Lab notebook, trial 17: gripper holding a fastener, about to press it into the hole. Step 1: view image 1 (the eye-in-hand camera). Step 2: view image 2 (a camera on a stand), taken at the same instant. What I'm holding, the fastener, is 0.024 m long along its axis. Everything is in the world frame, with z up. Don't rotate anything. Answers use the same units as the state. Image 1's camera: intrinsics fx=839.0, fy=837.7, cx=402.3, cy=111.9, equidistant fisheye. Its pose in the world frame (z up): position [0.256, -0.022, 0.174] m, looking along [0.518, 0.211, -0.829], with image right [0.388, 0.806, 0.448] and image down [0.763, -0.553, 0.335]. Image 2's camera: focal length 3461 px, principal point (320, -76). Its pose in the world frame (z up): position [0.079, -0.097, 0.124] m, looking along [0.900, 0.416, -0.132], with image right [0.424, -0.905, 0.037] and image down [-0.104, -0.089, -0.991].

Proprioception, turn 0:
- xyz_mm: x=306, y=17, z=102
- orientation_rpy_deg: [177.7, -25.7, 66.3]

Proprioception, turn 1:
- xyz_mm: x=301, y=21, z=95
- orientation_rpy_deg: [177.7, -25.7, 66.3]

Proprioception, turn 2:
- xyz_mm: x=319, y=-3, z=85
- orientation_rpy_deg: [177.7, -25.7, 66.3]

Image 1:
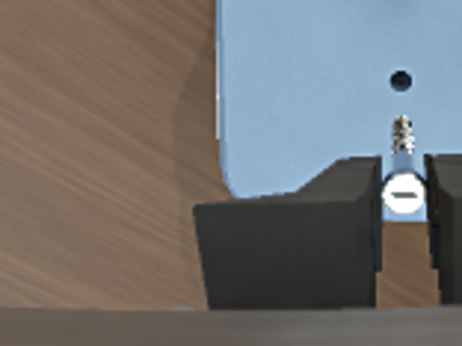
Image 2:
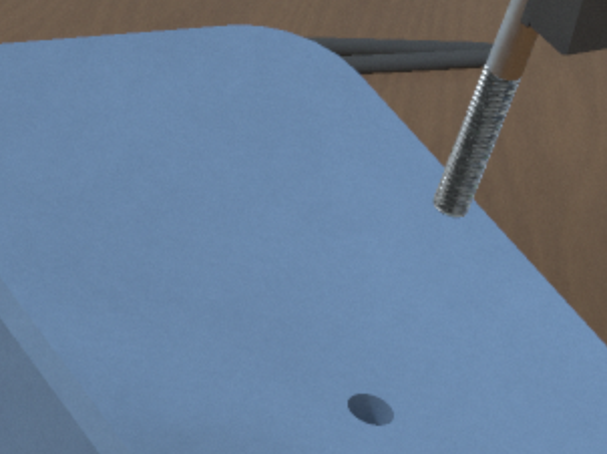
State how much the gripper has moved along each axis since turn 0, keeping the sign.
x=13, y=-20, z=-17
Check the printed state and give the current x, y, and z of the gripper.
x=319, y=-3, z=85
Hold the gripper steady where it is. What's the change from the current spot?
x=0, y=0, z=0
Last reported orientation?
[177.7, -25.7, 66.3]
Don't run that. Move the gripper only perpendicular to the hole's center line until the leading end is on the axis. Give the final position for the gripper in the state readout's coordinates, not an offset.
x=319, y=-3, z=85
